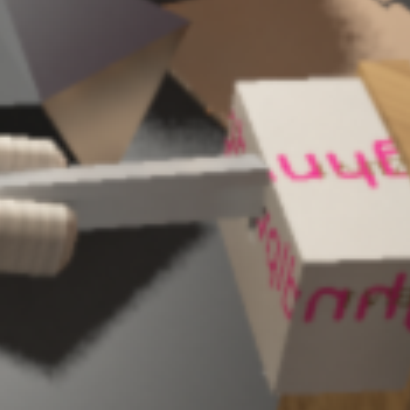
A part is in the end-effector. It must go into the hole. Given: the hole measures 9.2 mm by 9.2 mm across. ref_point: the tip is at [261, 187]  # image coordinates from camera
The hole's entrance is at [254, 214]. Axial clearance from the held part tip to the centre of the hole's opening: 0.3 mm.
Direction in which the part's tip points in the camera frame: [1.00, -0.07, 0.02]
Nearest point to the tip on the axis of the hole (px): [252, 214]
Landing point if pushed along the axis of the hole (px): [263, 187]
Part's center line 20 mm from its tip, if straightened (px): [126, 192]
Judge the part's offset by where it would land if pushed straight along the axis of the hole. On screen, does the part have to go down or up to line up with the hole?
Down
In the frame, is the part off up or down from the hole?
up
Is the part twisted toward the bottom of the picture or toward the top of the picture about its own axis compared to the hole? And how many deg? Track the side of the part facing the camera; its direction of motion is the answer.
Can't tell exactly from this view: probably between 47° up and 16° up. I'd look again from closer, or from another side.
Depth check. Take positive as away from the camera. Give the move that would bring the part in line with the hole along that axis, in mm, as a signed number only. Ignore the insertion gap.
+5.3
